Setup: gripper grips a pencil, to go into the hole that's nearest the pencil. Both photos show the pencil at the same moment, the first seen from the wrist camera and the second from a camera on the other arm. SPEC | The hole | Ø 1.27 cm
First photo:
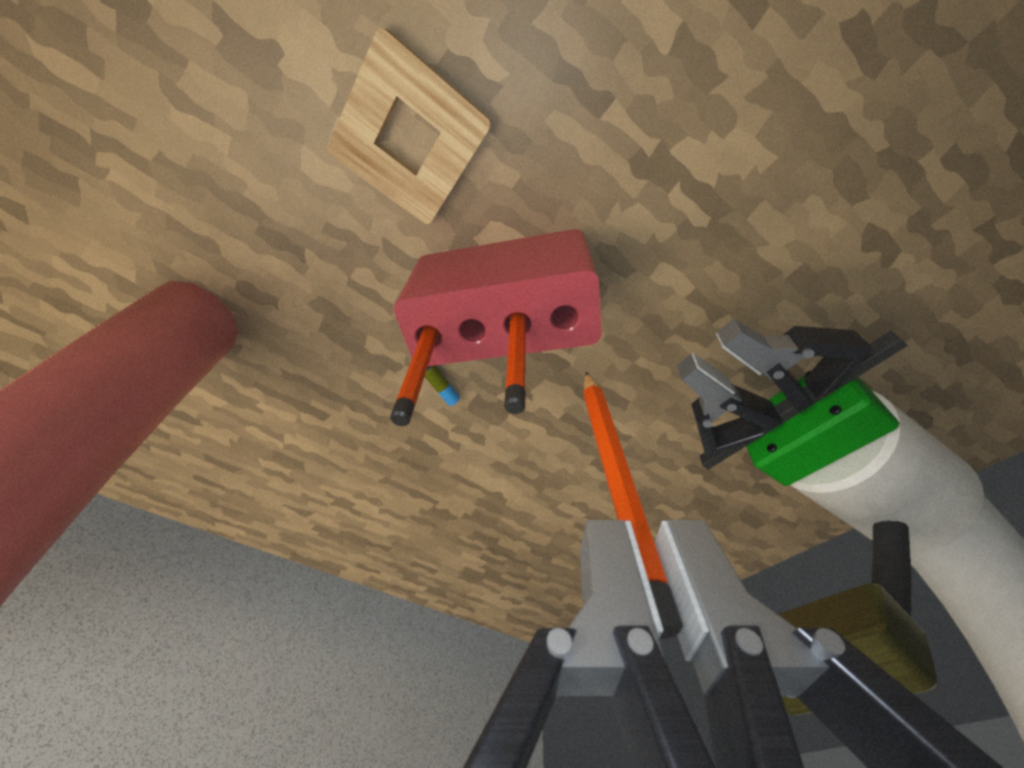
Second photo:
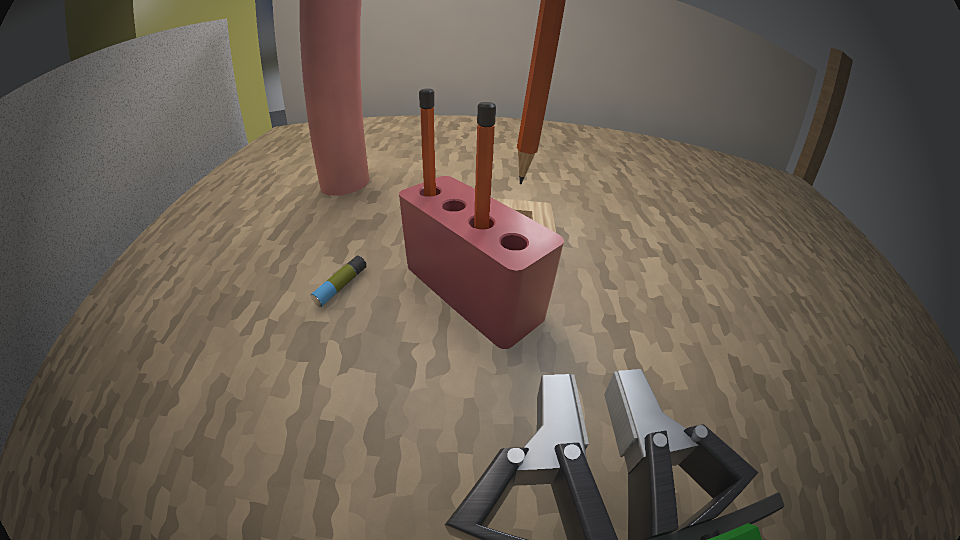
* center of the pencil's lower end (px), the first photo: (586, 372)
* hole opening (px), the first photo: (564, 318)
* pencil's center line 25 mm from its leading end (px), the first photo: (598, 410)
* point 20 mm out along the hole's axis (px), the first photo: (568, 341)
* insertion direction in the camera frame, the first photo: [0.06, -0.62, 0.79]
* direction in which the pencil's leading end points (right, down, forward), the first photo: [0.00, -0.58, 0.81]
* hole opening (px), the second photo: (514, 241)
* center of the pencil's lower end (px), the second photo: (520, 183)
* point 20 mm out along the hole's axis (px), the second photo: (518, 204)
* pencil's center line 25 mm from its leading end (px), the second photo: (531, 123)
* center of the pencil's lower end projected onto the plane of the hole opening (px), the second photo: (512, 253)
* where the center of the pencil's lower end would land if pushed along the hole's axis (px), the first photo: (578, 329)
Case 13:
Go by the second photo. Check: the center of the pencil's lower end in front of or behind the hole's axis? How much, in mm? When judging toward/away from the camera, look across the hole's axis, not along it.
9 mm in front
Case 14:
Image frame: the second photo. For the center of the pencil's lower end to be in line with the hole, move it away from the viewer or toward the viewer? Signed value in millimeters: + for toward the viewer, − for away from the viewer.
-9
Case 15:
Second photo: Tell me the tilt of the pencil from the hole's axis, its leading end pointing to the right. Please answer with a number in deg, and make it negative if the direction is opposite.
-4
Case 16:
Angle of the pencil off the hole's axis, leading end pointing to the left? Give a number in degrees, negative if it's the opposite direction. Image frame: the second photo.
4
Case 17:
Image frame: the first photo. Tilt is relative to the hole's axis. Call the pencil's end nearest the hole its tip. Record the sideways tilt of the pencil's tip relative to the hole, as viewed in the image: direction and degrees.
Left, 4°
